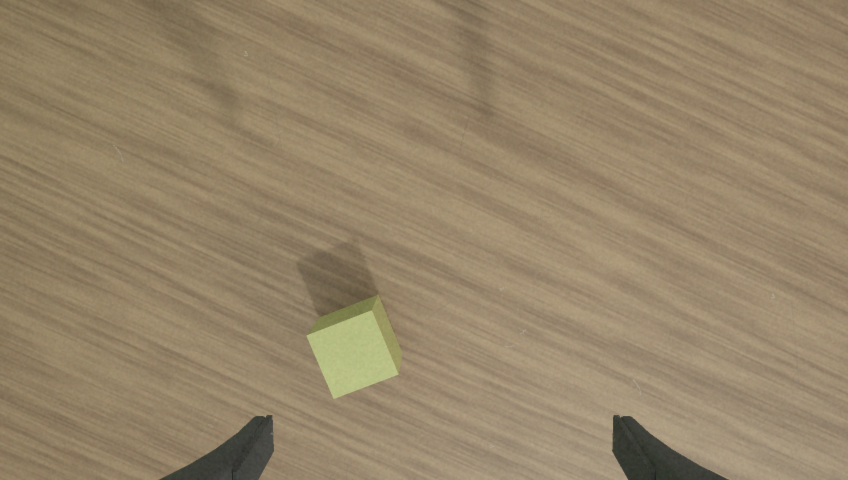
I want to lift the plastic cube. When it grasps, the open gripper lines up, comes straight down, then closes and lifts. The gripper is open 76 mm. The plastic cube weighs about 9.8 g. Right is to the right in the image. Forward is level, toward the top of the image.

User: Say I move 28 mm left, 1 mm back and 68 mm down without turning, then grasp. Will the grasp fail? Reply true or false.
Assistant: false

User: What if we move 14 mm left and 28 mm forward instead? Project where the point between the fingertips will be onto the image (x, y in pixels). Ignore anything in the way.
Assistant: (379, 309)

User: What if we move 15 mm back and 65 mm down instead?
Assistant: (441, 391)

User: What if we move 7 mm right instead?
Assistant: (475, 432)

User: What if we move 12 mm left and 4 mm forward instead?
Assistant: (387, 413)

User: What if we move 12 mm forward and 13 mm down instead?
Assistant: (442, 364)

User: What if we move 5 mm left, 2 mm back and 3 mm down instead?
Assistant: (419, 436)
